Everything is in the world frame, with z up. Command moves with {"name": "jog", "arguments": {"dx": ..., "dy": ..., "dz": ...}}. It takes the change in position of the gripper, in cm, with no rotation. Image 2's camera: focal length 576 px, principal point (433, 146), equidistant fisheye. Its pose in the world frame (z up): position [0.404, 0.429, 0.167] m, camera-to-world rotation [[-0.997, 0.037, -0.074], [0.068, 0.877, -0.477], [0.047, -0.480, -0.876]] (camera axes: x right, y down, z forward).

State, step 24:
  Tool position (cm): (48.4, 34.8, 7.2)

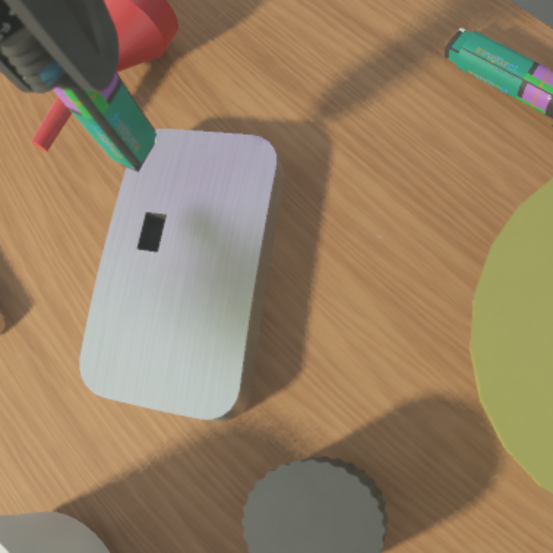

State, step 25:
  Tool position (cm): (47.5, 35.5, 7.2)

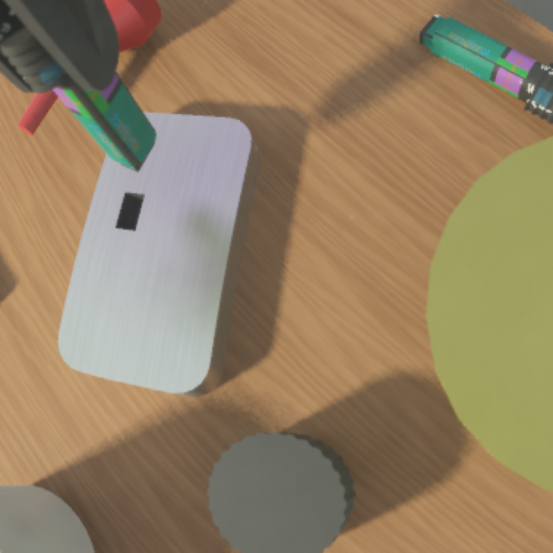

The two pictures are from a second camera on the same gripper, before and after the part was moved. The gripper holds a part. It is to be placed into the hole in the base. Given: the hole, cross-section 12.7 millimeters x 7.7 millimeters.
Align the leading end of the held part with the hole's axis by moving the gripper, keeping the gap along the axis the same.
{"name": "jog", "arguments": {"dx": 1.3, "dy": 0.7, "dz": 0.0}}

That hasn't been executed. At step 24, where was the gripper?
(48.4, 34.8, 7.2)

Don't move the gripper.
{"name": "jog", "arguments": {"dx": 0.0, "dy": 0.0, "dz": 0.0}}
